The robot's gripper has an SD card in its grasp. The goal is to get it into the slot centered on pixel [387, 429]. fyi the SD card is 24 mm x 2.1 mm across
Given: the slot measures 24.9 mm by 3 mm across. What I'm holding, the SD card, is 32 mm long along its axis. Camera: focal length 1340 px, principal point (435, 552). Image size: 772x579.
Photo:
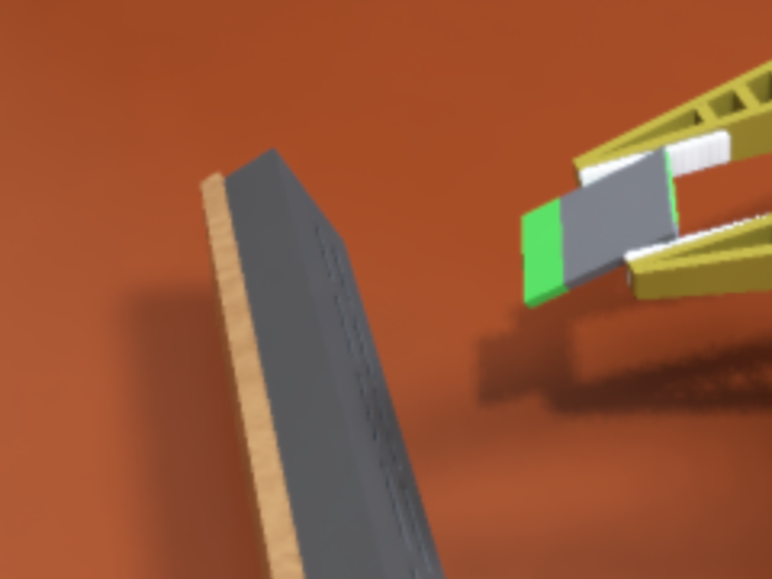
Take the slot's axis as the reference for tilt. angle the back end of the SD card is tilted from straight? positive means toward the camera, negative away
+17°
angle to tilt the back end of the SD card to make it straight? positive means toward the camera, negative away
-17°
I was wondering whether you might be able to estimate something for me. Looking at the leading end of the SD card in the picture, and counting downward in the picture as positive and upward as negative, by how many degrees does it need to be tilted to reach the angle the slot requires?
+5°
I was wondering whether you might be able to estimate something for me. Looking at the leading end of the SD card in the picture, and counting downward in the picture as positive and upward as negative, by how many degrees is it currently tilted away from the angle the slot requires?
-5°
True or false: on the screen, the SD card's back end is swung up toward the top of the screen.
False
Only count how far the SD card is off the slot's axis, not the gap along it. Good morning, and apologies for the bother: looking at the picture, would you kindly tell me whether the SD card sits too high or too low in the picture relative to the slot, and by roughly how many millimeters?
Too high, by 16.1 mm
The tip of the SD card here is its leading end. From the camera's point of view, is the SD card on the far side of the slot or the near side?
The near side
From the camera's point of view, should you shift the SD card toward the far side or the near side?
The far side
